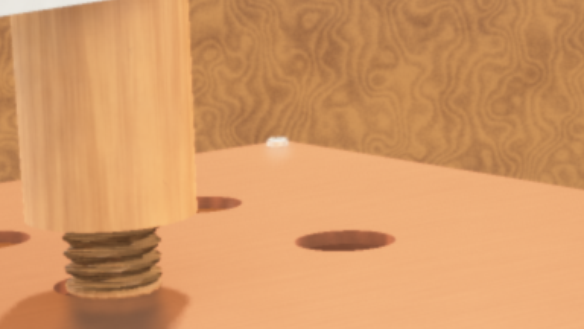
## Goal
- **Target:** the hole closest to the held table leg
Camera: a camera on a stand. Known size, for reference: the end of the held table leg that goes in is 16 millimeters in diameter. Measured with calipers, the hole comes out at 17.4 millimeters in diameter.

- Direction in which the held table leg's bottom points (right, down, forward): [0.07, 0.96, 0.26]
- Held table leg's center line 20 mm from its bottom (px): (107, 164)
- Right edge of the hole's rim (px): (159, 281)
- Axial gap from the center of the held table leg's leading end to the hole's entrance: 0 mm
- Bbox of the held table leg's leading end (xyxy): [69, 277, 159, 299]

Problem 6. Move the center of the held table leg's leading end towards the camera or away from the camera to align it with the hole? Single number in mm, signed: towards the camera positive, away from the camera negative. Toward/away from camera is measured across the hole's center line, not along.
-3

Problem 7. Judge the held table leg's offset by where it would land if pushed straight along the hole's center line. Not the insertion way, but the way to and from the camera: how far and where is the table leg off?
3 mm too close to the camera
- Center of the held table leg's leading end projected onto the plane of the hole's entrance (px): (114, 289)
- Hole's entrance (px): (106, 284)
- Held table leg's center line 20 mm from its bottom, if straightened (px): (107, 164)
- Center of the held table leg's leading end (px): (114, 288)
